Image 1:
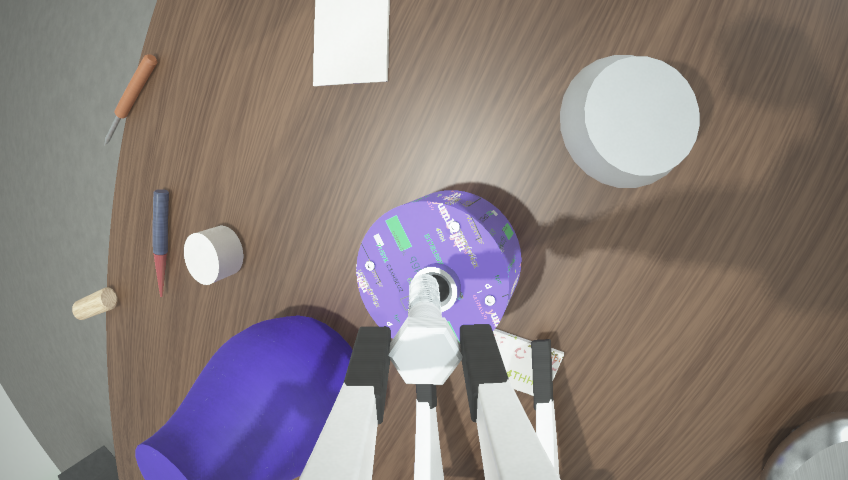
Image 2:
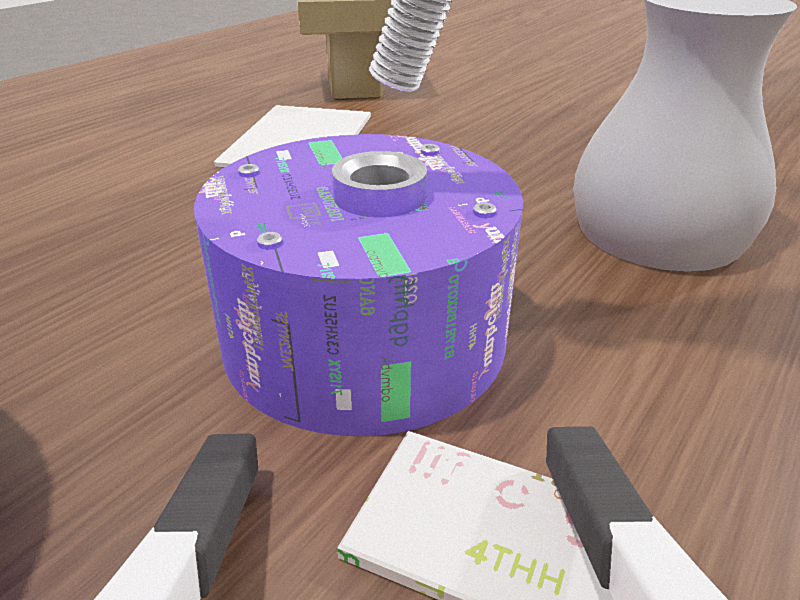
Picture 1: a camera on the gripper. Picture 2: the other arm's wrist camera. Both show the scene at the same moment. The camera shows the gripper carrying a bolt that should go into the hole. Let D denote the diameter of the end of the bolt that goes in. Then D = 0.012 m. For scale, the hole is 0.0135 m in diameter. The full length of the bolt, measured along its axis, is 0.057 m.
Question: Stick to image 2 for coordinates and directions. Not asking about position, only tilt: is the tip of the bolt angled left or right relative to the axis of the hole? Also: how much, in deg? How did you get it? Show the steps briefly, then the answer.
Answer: Tip at (393, 78)
10 mm back along its center line: (409, 34)
If it were straight, that would be at (393, 30)
The difference has a component of 15.8 px right
At about 4.77 px/mm, that's 15.8 / 4.77 = 3.3 mm
Its back end leans asin(3.3 / 10) = 19° that way, so its tip points left
Final answer: Left, 19°

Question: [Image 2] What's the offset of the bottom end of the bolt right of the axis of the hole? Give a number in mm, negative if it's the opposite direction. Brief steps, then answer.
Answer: Tip at (393, 78), hole at (379, 169)
Gap along the axis ≈ 18.0 mm
Pushed straight in, it lands at (394, 156)
Its miss has a component of 14.6 px right
Scale that way ≈ 4.36 px/mm
Offset = 14.6 / 4.36 = 3.3 mm
Final answer: 3.3

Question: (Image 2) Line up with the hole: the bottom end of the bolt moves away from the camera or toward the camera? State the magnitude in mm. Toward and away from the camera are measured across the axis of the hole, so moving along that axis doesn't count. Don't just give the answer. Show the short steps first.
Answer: Image 2: tip at (393, 78), hole at (379, 169)
Image 1: tip at (424, 287), hole at (433, 290)
Let g be the gap along the axis, d the offset away from image 2's camera, and s the offset to the right in image 2
s ≈ 3.4 mm
In image 2 it looks 19.4 mm out along the axis: 0.92 g + 0.4 d = 19.4
In image 1 it looks -3.6 mm across the axis (right is positive): -0.79 d + 0.61 s = -3.6
Solving: g = 18.0 mm, d = 7.2 mm
Final answer: Toward, 7.2 mm

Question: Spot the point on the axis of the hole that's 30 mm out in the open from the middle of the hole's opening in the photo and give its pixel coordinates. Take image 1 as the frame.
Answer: (409, 315)

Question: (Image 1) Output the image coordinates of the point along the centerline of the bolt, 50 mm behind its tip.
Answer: (425, 346)

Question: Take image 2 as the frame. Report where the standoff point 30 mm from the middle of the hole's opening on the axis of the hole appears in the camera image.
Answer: (377, 28)

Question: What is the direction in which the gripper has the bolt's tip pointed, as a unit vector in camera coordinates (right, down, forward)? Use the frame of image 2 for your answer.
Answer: [-0.34, 0.73, 0.60]

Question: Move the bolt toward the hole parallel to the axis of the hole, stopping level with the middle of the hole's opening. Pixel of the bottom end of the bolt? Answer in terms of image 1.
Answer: (437, 274)

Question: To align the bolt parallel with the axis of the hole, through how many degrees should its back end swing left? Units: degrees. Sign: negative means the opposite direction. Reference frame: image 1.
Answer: 20

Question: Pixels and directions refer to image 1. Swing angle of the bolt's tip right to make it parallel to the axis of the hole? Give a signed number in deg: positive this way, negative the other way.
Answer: 20

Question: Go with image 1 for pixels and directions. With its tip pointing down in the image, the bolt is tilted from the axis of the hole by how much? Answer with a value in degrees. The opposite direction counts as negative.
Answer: -1
